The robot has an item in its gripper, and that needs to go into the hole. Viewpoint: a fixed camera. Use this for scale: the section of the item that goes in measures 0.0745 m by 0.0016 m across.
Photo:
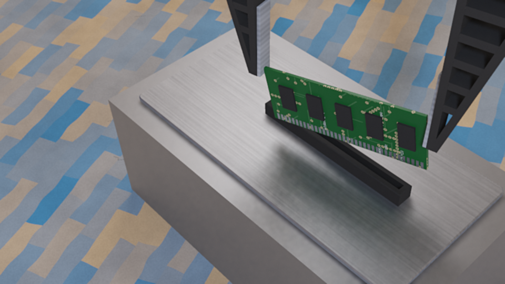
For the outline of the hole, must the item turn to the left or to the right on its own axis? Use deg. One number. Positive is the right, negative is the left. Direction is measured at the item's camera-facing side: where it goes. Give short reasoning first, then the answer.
Across its bottom, its midline runs from (278, 117) to (424, 167)
Matched to the hole, that would run from (289, 107) to (413, 180)
So it's rolled about 12° to the right
Answer: -12
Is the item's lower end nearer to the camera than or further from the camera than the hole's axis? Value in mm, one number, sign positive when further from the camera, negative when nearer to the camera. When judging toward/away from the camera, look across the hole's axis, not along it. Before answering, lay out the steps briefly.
Bottom at (346, 141), hole at (333, 141)
Gap along the axis ≈ 6.0 mm
Pushed straight in, it lands at (346, 150)
Its miss has a component of 8.6 px nearer to the camera
Scale that way ≈ 1.61 px/mm
Offset = 8.6 / 1.61 = 5.3 mm
Answer: -5.3
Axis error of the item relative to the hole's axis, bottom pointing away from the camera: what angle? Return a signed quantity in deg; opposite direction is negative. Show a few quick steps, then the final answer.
Bottom at (346, 141)
30 mm back along its center line: (339, 89)
If it were straight, that would be at (351, 88)
The difference has a component of 1.6 px nearer to the camera
At about 1.63 px/mm, that's 1.6 / 1.63 = 1.0 mm
Its rear end leans asin(1.0 / 30) = 2° that way, so its bottom points further from the camera
Answer: 2
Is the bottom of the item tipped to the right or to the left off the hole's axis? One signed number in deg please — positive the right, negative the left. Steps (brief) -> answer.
Bottom at (346, 141)
30 mm back along its center line: (339, 89)
If it were straight, that would be at (351, 88)
The difference has a component of 11.2 px to the left
At about 2.52 px/mm, that's 11.2 / 2.52 = 4.4 mm
Its rear end leans asin(4.4 / 30) = 8° that way, so its bottom points to the right
Answer: 8
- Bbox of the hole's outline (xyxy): [272, 99, 403, 189]
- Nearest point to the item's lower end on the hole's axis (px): (334, 131)
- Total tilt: 9 deg
